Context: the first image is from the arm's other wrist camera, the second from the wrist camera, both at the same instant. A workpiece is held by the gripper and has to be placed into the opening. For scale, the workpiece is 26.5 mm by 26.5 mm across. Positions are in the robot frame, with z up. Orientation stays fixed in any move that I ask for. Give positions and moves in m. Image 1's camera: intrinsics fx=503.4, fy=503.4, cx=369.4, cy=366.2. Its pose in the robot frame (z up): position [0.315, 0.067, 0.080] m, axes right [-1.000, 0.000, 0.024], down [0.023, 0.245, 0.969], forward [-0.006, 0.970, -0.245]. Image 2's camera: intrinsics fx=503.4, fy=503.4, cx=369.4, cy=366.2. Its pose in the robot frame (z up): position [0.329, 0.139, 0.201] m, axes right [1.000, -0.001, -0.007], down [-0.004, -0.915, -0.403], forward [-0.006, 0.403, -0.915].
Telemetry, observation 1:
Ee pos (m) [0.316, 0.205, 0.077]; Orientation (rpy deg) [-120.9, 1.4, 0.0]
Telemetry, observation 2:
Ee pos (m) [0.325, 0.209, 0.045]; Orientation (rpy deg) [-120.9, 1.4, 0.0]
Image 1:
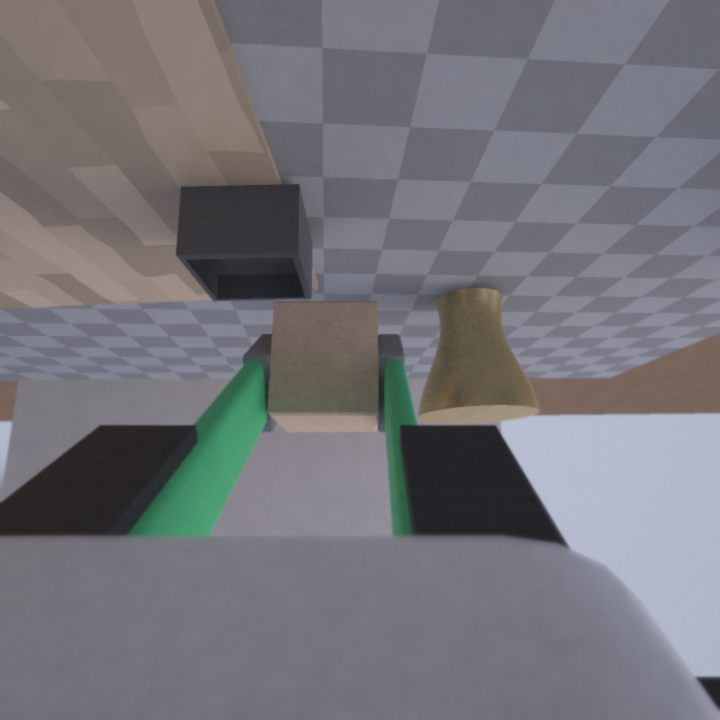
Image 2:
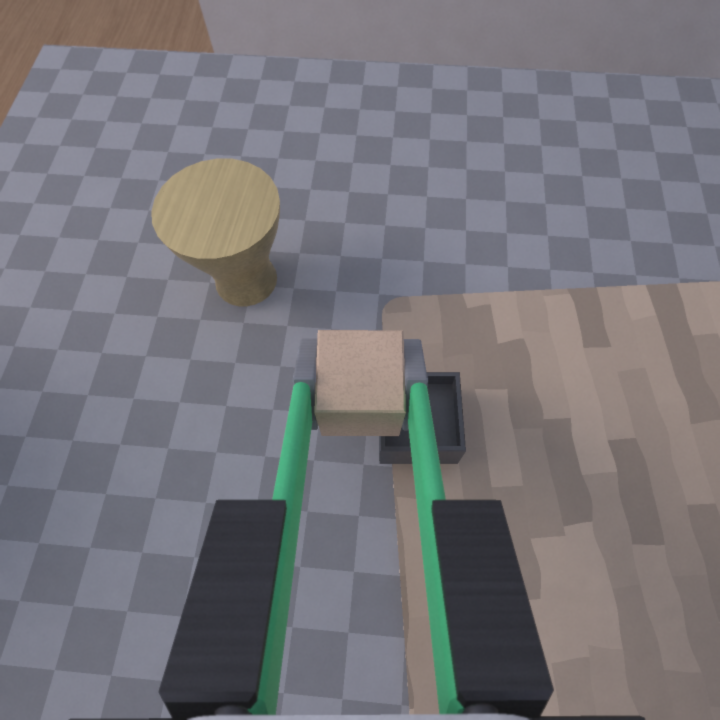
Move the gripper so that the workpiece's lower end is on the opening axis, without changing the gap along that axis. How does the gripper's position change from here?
[0.023, 0.000, 0.000]
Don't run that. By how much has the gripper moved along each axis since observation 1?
[0.009, 0.004, -0.032]
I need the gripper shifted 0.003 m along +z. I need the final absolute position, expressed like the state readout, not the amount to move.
[0.325, 0.209, 0.048]
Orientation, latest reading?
[-120.9, 1.4, 0.0]
